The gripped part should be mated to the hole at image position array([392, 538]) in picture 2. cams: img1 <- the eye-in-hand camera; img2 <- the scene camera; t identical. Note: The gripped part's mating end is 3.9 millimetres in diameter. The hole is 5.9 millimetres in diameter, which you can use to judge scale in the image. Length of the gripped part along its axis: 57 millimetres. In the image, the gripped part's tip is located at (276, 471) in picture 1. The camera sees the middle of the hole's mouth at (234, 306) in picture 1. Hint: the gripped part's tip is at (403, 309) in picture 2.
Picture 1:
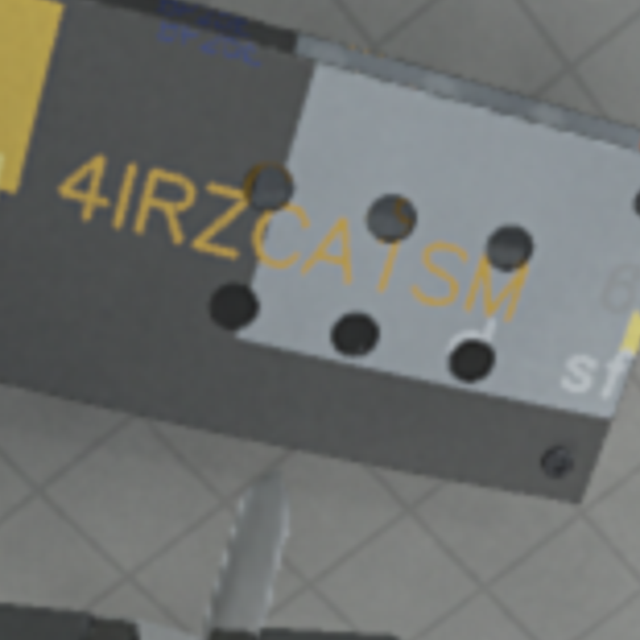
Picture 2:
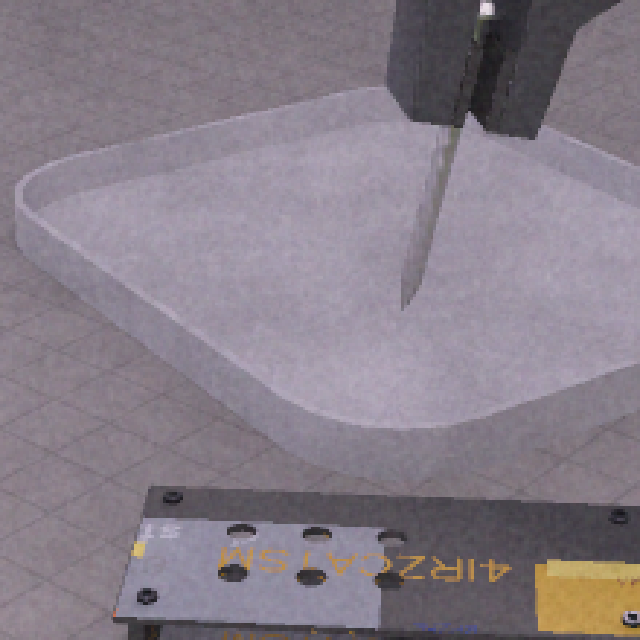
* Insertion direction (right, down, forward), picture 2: [0.00, 0.91, 0.42]
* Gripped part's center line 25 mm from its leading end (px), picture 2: (436, 181)
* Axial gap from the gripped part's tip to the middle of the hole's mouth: 51.6 mm

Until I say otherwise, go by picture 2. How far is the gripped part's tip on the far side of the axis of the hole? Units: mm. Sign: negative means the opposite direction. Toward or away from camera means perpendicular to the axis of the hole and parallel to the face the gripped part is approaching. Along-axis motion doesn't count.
-5.4

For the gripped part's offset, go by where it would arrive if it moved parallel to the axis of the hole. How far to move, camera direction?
5.4 mm away from the camera.
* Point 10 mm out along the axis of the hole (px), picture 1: (239, 339)

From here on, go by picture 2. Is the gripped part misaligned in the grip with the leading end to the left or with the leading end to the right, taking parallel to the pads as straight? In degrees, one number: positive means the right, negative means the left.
0

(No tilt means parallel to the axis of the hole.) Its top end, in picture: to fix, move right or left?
left

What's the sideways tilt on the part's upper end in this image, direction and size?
Right, 12°
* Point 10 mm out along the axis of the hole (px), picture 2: (393, 493)
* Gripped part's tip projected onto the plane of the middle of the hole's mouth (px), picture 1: (236, 261)
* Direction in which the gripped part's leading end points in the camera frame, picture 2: [-0.21, 0.91, 0.36]

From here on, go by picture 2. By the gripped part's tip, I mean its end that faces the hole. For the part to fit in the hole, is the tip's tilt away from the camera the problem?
No

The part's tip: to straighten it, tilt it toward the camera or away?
Away, by 4°.
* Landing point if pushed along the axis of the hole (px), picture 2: (397, 553)
